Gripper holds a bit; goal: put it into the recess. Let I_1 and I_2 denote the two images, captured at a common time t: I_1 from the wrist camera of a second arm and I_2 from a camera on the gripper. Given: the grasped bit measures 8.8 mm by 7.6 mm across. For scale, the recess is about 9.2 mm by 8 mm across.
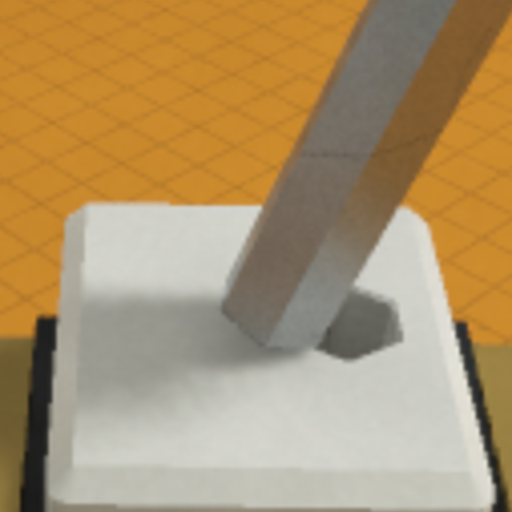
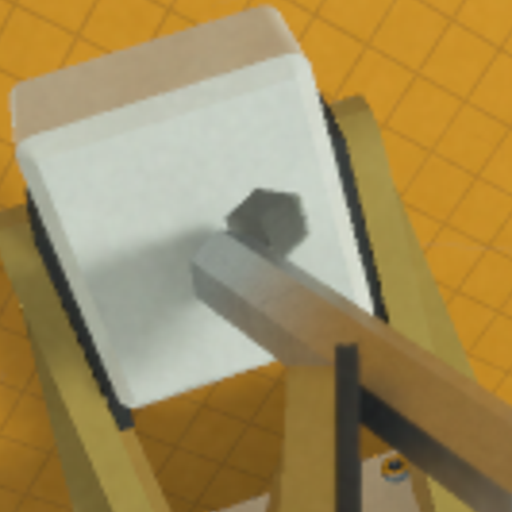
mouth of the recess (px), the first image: (342, 319)
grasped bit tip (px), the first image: (267, 318)
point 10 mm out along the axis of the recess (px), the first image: (358, 208)
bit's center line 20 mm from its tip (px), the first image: (392, 89)
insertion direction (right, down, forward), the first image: [0.00, 0.74, 0.67]
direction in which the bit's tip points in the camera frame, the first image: [-0.33, 0.71, 0.62]
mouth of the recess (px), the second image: (267, 227)
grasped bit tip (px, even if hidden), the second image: (221, 265)
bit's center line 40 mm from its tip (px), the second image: (450, 426)
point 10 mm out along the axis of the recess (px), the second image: (287, 273)
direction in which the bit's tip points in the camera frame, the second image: [-0.55, -0.41, 0.73]
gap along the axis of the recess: 1.4 mm
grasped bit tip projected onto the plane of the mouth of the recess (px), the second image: (219, 258)
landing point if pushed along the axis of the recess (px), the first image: (266, 333)
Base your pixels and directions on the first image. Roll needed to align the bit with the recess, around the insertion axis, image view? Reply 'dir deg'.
ccw 10.0
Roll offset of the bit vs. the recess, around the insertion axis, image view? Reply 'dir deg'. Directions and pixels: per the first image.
cw 10.0
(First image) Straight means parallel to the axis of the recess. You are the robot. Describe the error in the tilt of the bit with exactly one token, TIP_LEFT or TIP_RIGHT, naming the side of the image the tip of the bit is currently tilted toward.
TIP_LEFT
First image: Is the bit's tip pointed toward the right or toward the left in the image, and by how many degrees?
Toward the left, 19.0°
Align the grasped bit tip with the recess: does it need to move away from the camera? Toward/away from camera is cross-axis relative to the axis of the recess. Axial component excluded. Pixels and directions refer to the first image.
yes
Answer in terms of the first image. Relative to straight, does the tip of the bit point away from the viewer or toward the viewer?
toward
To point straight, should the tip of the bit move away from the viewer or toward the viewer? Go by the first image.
away
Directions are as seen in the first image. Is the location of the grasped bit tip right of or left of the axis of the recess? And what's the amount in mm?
left, 5.5 mm
